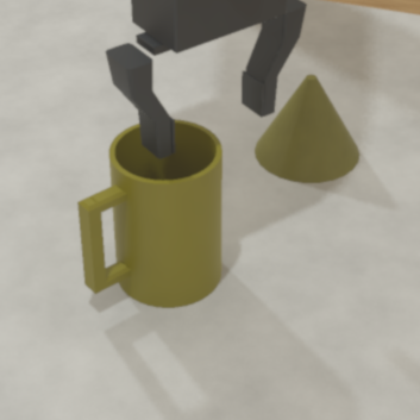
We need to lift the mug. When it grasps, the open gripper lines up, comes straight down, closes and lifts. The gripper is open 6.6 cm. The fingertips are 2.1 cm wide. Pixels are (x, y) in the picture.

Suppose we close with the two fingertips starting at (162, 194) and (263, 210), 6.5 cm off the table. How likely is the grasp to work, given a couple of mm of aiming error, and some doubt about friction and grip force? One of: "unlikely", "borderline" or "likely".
likely
